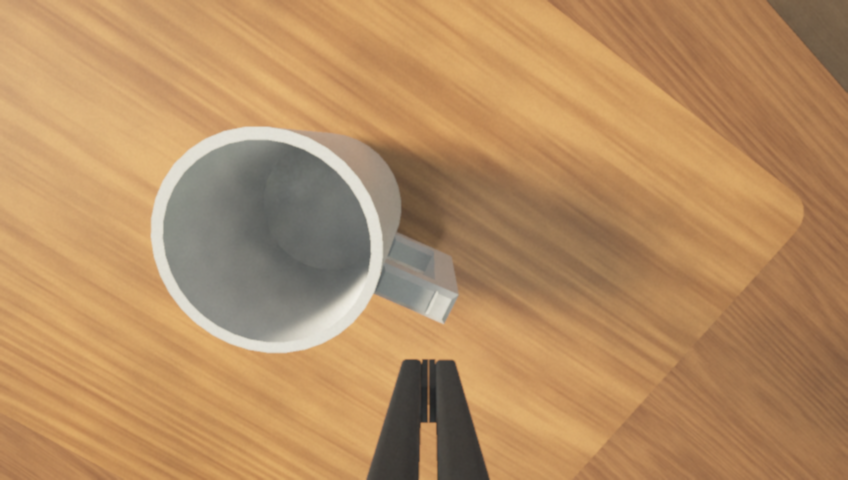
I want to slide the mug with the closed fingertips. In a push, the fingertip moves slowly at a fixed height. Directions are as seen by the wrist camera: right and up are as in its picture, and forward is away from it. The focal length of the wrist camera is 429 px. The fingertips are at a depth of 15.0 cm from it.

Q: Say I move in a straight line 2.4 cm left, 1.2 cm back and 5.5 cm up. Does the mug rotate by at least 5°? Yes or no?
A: Yes

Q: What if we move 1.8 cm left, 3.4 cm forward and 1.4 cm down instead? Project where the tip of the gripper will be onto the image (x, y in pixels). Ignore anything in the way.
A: [385, 383]

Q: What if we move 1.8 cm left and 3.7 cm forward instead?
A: [386, 348]

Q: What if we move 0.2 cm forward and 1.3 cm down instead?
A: [428, 411]

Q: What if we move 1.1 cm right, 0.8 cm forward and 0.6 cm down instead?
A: [459, 383]

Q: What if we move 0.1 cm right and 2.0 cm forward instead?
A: [431, 359]

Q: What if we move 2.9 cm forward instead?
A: [427, 353]

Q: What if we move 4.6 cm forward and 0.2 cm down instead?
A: [427, 348]
